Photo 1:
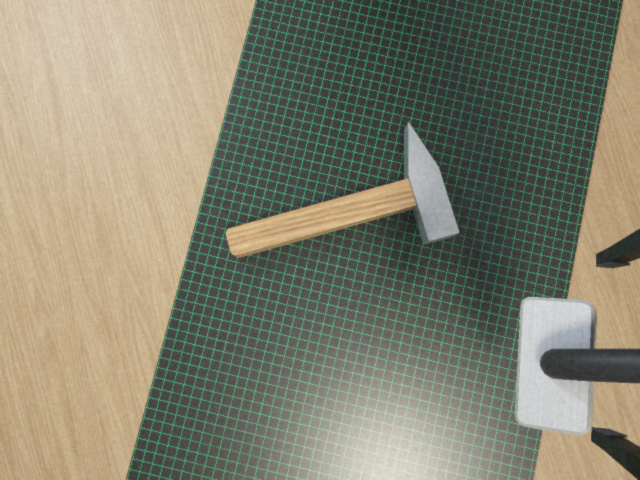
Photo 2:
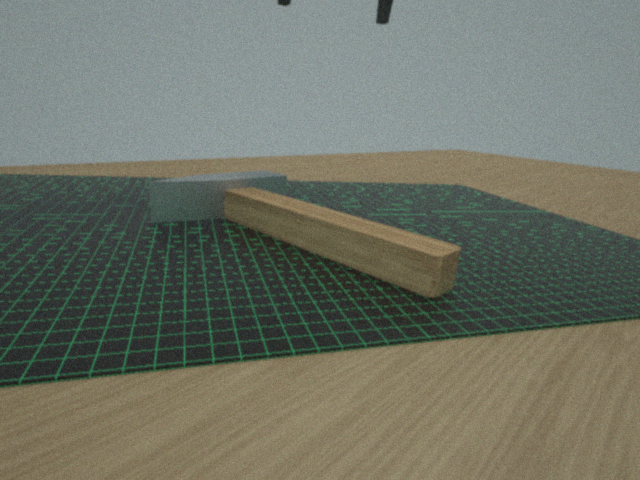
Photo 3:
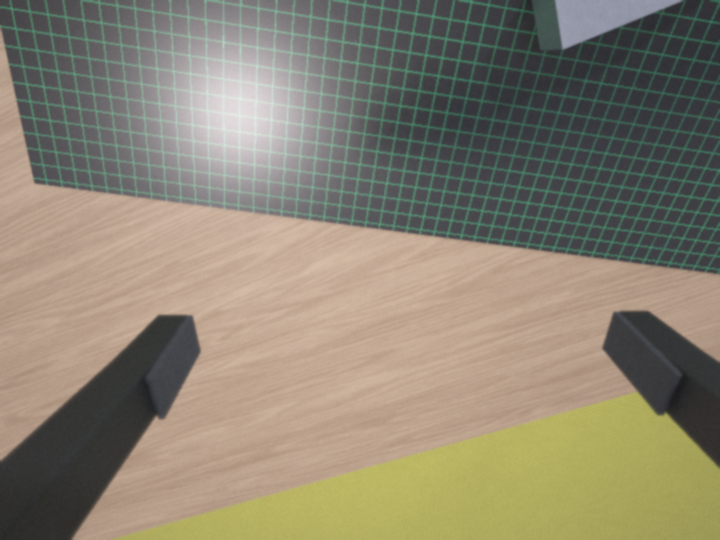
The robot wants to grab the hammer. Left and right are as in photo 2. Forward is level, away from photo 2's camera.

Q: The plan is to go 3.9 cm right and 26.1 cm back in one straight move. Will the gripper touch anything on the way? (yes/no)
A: no
